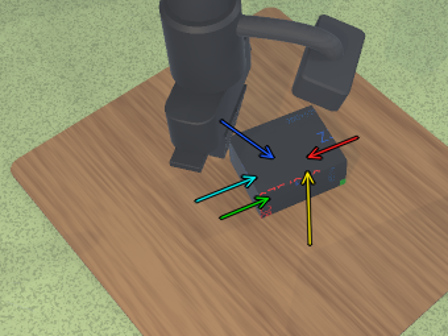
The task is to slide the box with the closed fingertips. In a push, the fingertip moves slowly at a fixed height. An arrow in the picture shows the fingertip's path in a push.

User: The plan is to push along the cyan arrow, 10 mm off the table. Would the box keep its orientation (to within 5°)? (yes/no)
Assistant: yes
